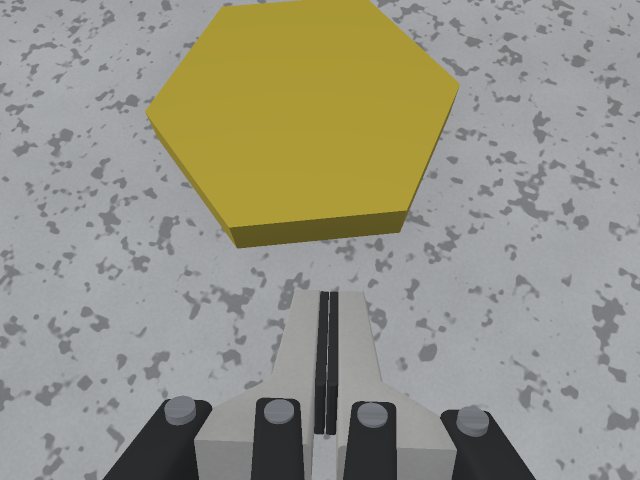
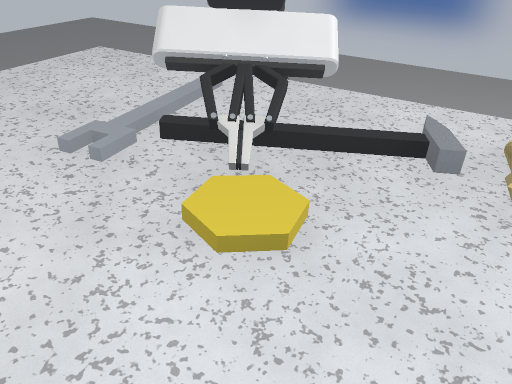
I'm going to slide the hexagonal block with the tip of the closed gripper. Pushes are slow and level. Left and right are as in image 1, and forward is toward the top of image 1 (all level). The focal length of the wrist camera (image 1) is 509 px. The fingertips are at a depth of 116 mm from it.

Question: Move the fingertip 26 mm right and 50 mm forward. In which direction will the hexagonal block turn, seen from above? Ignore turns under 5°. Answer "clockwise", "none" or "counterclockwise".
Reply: counterclockwise
